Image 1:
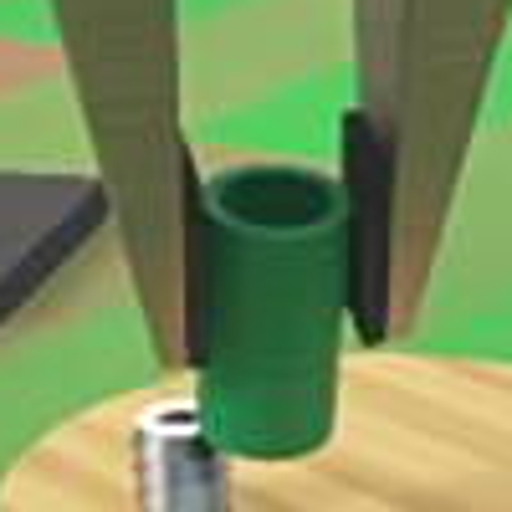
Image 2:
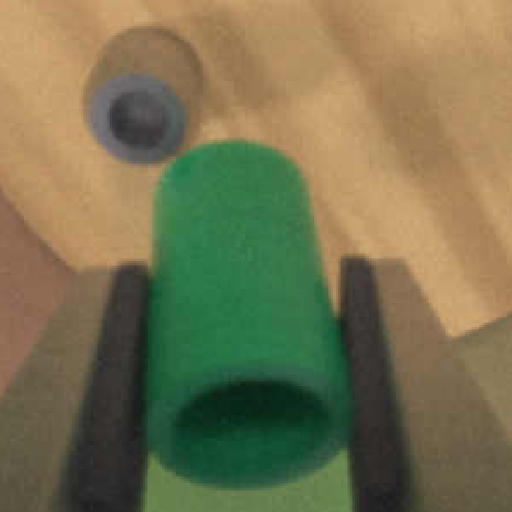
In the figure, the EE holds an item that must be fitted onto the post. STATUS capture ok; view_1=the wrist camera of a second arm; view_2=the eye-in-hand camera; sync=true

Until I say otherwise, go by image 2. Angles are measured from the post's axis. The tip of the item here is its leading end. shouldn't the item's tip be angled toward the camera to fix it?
no

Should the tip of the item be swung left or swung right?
It should be swung right.

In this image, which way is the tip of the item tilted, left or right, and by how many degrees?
Left, 5 degrees

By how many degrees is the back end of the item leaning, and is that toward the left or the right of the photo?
5°, toward the right.

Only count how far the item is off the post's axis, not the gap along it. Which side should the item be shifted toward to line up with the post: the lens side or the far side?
the lens side

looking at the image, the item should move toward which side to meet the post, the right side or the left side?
the left side

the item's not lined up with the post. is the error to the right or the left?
to the right

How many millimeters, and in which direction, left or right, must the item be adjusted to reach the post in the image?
9.7 mm, left
